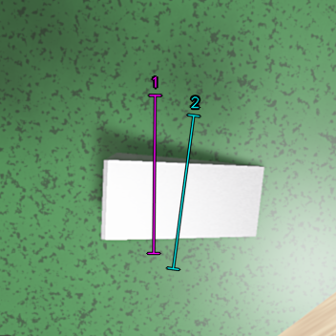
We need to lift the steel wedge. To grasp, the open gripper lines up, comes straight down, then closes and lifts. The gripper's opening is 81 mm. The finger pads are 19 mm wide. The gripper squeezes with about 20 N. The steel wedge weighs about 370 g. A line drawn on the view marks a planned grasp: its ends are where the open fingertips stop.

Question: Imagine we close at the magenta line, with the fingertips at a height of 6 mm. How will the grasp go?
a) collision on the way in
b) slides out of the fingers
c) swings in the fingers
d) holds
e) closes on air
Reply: d
